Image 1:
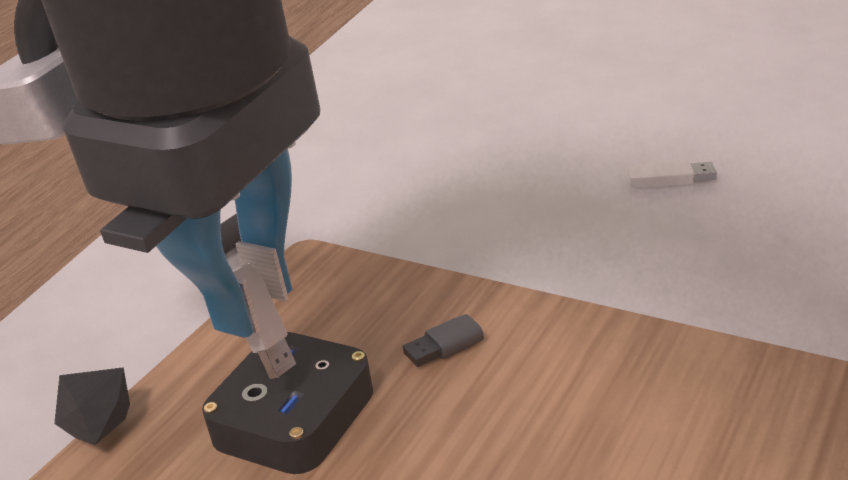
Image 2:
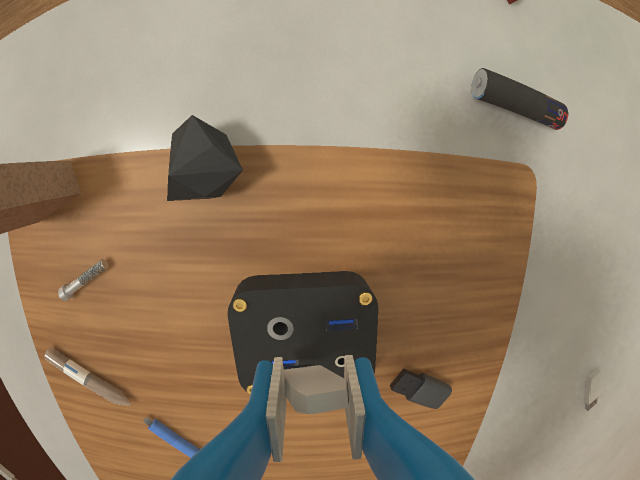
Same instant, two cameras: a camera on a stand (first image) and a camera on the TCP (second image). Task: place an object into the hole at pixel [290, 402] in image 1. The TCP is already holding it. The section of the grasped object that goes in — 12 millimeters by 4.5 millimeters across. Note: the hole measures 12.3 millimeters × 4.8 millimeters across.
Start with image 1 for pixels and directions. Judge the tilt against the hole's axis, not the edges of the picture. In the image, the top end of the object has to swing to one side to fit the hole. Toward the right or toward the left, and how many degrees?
Toward the right, 11°
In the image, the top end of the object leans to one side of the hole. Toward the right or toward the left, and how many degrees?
Toward the left, 11°
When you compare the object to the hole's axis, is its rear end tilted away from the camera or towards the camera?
away
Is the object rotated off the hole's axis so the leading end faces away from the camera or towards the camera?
towards
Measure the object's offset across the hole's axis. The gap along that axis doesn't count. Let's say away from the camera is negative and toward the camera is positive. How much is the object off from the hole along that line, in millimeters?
-6 mm
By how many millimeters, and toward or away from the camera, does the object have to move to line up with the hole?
6 mm toward the camera.
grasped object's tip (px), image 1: [283, 371]
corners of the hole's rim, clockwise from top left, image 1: [294, 390], [304, 393], [287, 414], [276, 411]
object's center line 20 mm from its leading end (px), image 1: [262, 325]
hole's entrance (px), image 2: [283, 365]
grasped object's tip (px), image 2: [295, 371]
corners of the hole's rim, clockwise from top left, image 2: [268, 360], [298, 359], [299, 369], [269, 370]
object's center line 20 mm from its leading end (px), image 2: [306, 382]
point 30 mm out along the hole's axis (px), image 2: [282, 415]
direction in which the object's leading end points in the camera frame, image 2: [-0.25, 0.22, 0.94]
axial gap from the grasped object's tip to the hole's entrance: 10 mm
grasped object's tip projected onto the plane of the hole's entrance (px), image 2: [294, 356]
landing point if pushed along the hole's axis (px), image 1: [288, 392]
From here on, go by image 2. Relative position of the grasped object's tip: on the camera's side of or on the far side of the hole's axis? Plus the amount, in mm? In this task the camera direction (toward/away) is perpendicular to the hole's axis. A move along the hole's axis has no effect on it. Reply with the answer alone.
4 mm to the camera's side
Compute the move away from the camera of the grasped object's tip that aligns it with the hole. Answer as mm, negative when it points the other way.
4
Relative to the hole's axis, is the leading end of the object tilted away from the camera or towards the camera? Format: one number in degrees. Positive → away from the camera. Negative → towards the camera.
26
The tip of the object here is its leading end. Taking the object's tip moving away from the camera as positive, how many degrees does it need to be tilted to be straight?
-26°
